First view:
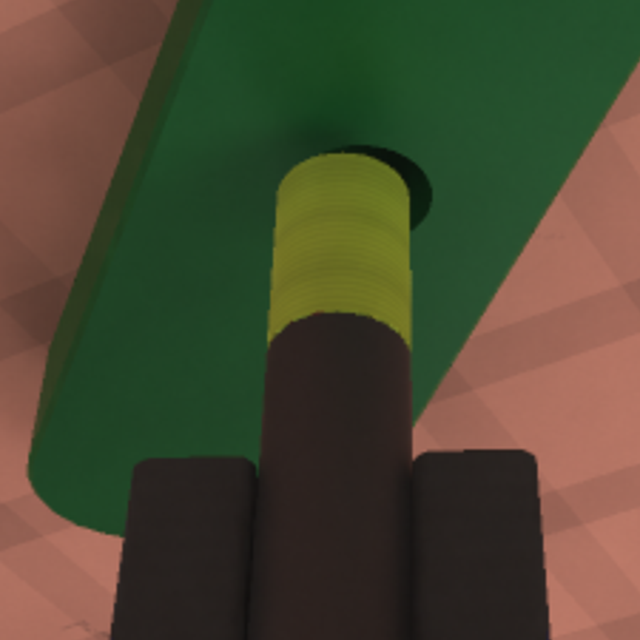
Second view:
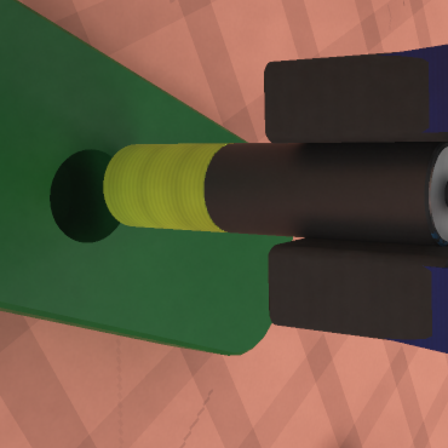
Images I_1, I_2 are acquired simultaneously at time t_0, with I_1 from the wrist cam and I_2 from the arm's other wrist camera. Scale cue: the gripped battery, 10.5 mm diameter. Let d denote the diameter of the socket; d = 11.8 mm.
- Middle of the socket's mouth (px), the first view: (361, 196)
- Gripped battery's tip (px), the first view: (343, 196)
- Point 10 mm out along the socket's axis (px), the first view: (359, 288)
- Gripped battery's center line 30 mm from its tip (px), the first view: (334, 519)
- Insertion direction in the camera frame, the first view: [0.00, -0.66, 0.75]
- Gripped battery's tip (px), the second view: (135, 185)
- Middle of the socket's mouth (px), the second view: (91, 196)
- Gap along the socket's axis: 3.7 mm
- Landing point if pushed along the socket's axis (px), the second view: (115, 184)
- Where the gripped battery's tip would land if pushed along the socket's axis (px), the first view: (344, 164)
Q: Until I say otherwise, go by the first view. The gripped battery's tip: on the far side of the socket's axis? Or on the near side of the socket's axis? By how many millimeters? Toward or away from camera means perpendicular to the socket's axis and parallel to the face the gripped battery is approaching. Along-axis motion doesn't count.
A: Near side, 3.6 mm
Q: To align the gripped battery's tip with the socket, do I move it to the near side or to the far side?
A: Far side
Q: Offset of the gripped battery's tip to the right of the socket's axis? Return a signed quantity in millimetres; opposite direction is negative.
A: -1.4
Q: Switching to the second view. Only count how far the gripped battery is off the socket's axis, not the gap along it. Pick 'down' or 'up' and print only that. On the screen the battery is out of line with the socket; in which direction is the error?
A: up
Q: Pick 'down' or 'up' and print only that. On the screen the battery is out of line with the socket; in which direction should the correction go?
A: down
